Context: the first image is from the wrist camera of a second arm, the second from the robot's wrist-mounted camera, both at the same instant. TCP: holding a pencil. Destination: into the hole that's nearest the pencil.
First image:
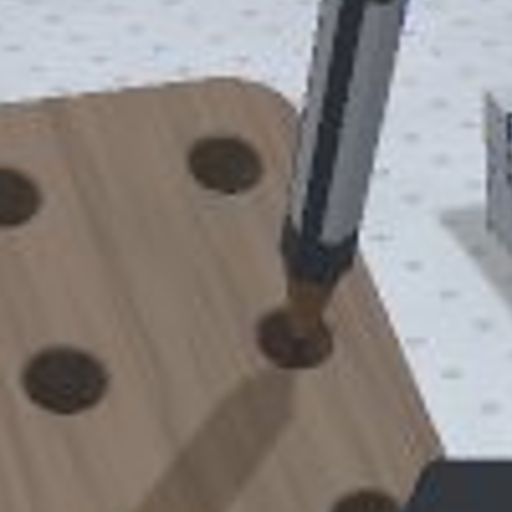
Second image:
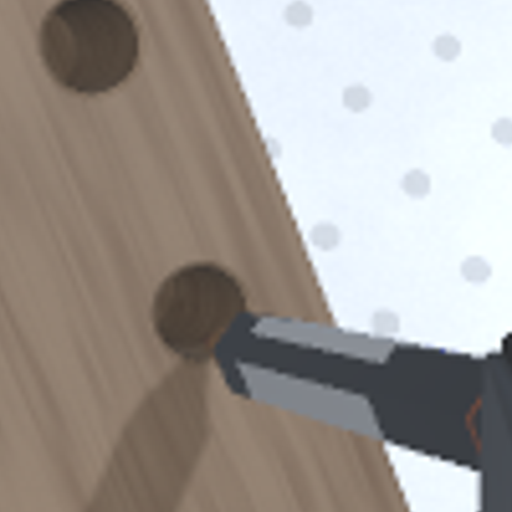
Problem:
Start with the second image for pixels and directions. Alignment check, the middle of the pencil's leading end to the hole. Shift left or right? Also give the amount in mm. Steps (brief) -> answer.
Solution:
Leading end at [206, 341], hole at [203, 314]
Gap along the axis ≈ 0.2 mm
Pushed straight in, it lands at [206, 341]
Its miss has a component of 3.0 px right
Scale that way ≈ 8.38 px/mm
Offset = 3.0 / 8.38 = 0.4 mm
Answer: 0.4 mm left

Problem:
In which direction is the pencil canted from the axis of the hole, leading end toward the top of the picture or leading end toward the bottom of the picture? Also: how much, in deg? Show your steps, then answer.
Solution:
Leading end at [206, 341]
50 mm back along its center line: [327, 372]
If it were straight, that would be at [318, 386]
The difference has a component of 13.4 px toward the top of the picture
At about 10.12 px/mm, that's 13.4 / 10.12 = 1.3 mm
Its tail end leans asin(1.3 / 50) = 1° that way, so its leading end points toward the bottom of the picture
Answer: 1 degree down

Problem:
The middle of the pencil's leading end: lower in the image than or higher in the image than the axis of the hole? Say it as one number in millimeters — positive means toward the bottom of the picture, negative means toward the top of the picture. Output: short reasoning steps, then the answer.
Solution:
Leading end at [206, 341], hole at [203, 314]
Gap along the axis ≈ 0.2 mm
Pushed straight in, it lands at [206, 341]
Its miss has a component of 27.6 px toward the bottom of the picture
Scale that way ≈ 8.6 px/mm
Offset = 27.6 / 8.6 = 3.2 mm
Answer: 3.2

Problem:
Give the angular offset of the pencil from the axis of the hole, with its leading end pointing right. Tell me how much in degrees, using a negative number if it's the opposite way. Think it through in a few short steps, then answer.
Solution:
Leading end at [206, 341]
50 mm back along its center line: [327, 372]
If it were straight, that would be at [318, 386]
The difference has a component of 9.1 px right
At about 9.78 px/mm, that's 9.1 / 9.78 = 0.9 mm
Its tail end leans asin(0.9 / 50) = 1° that way, so its leading end points left
Answer: -1

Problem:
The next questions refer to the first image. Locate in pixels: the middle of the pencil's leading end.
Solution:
[297, 353]

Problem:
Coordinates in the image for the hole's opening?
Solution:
[296, 336]

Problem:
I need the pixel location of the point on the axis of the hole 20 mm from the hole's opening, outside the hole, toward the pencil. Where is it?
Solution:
[309, 255]

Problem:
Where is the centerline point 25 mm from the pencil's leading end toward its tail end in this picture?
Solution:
[317, 249]

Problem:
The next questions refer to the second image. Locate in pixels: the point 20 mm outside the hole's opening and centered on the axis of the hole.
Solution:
[243, 328]

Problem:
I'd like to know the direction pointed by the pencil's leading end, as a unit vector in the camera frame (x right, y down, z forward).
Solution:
[-0.30, -0.17, 0.94]

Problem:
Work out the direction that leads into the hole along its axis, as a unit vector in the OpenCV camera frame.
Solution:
[-0.28, -0.20, 0.94]

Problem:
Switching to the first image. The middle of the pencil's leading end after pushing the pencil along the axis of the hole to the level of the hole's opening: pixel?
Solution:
[297, 354]

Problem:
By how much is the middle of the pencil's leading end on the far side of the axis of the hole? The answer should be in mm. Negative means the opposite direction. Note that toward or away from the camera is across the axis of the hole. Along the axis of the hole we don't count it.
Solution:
-3.2

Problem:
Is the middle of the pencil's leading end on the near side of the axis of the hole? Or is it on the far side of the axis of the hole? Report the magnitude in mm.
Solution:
3.2 mm to the near side
